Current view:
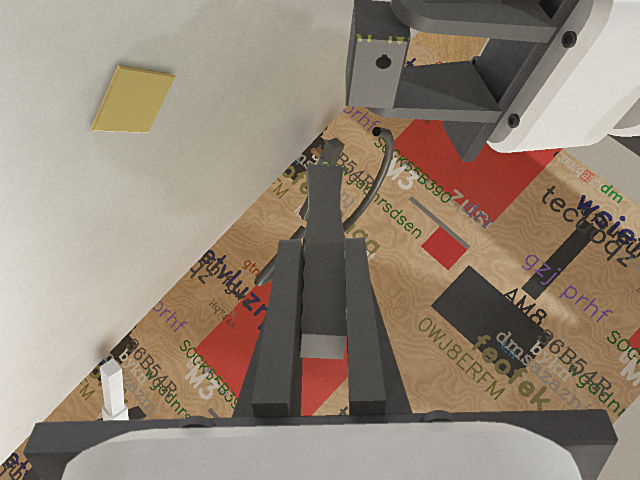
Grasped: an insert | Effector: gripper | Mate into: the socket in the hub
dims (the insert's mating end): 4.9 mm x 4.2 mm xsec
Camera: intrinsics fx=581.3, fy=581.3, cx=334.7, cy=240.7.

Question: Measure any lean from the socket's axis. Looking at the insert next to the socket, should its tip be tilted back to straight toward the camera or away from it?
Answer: Its tip should be tilted back toward the camera.
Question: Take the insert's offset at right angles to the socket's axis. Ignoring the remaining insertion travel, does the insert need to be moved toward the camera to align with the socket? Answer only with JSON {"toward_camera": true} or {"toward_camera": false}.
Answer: {"toward_camera": true}
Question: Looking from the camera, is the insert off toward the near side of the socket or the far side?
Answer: Far side
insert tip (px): [324, 164]
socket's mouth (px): [383, 62]
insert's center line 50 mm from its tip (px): [323, 297]
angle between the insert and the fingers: 0 deg
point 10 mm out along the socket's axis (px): [384, 87]
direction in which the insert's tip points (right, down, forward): [-0.01, -0.65, 0.76]
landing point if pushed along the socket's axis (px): [326, 86]
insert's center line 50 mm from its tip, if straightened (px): [321, 335]
